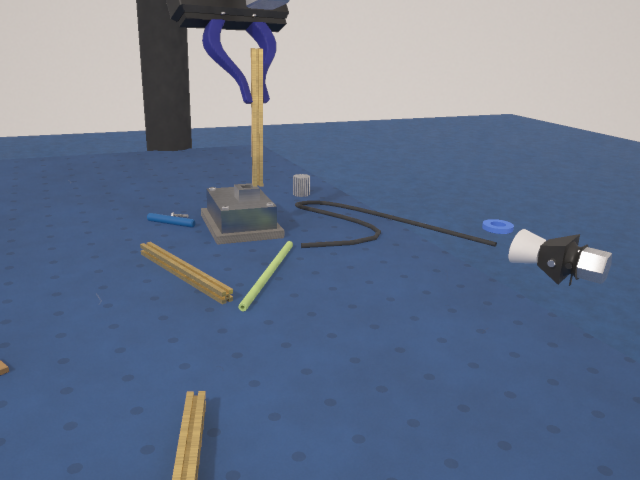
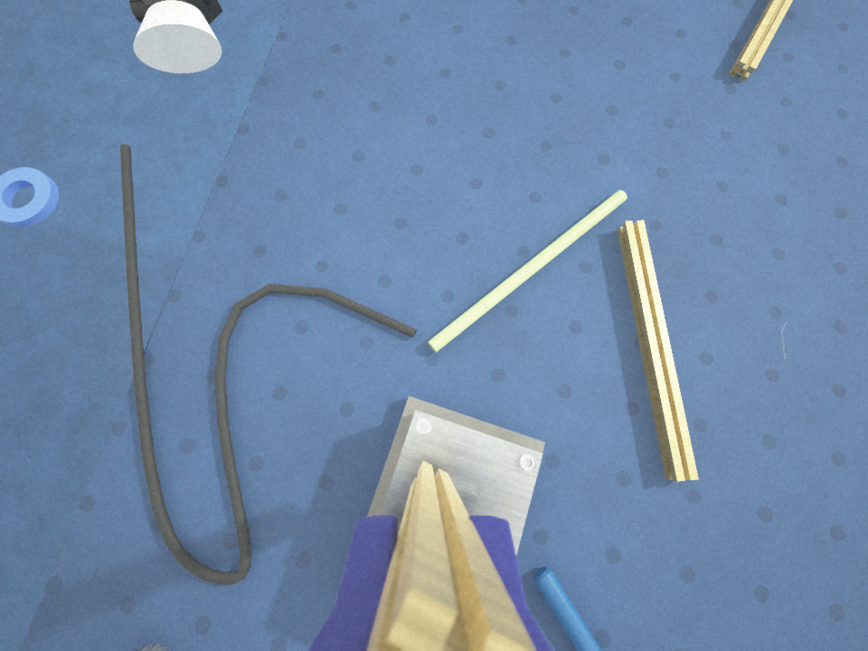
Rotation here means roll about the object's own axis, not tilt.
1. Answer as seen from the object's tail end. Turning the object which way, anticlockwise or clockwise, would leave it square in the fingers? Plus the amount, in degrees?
Anticlockwise, 25.9 degrees
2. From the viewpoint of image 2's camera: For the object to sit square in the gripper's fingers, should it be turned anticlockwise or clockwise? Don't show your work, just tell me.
Anticlockwise
